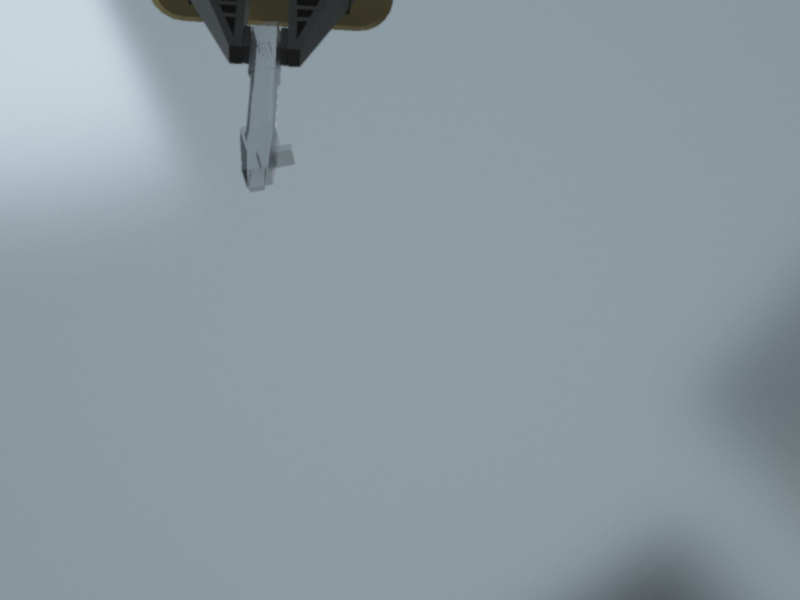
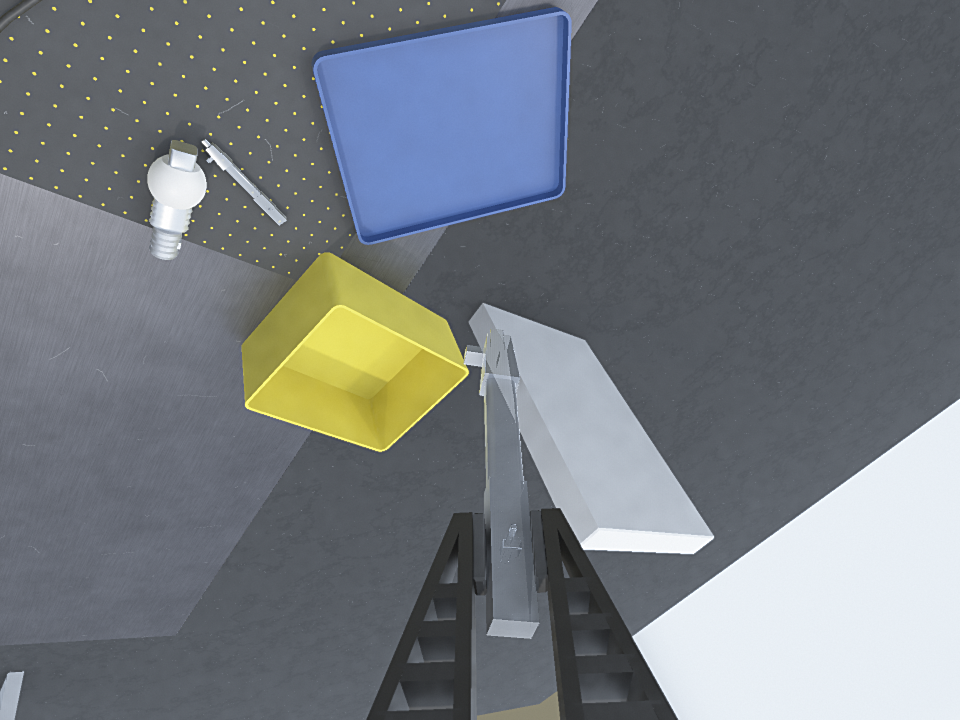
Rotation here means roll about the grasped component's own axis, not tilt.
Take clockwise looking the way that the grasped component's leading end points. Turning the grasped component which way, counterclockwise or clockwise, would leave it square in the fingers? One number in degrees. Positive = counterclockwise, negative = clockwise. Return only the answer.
14
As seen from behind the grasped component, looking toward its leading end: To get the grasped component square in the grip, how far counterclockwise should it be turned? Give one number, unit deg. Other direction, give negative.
14
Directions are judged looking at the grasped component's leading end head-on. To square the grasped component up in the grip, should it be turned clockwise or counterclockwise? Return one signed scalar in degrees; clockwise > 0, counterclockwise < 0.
14
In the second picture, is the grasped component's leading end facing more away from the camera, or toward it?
Away
